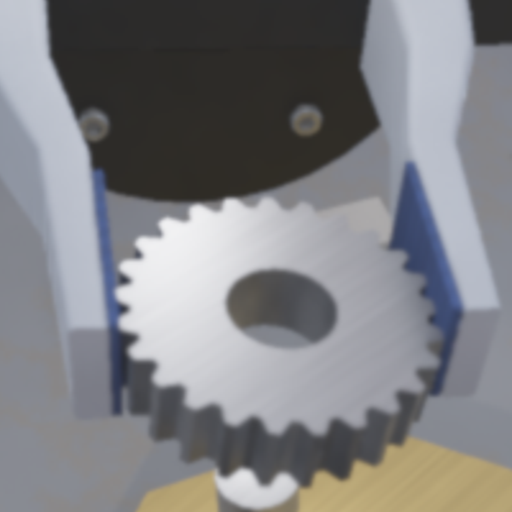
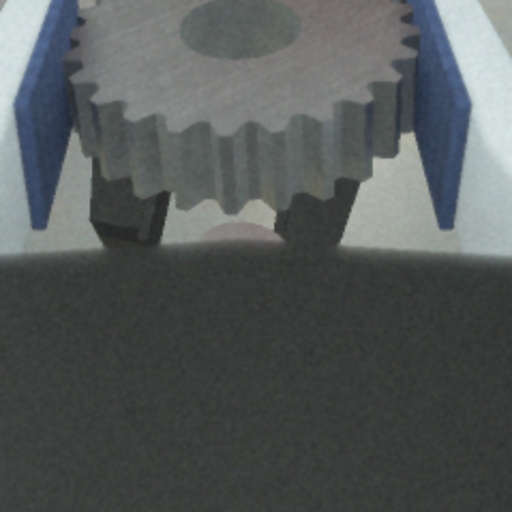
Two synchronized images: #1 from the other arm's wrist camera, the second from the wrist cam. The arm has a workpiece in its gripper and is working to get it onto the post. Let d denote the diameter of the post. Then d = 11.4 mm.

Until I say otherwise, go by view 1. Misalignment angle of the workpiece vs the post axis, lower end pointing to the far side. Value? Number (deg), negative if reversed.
-3.8

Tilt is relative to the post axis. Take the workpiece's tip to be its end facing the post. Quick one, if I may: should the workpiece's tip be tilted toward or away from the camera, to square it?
Away

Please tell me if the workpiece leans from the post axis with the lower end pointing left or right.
left

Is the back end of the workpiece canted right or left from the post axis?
right

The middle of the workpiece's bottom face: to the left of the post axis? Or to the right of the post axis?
right

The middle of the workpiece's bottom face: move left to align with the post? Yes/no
yes
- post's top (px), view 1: x=257, y=472
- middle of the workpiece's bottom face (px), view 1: x=271, y=364
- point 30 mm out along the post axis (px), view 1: x=255, y=317
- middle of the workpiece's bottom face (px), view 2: x=244, y=97
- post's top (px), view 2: x=243, y=252
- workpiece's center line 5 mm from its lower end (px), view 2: x=242, y=59
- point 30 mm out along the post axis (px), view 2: x=268, y=35
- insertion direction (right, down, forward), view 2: [-0.09, 0.89, 0.46]
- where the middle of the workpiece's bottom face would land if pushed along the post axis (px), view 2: x=228, y=250
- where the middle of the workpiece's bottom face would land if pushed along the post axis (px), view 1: x=271, y=472
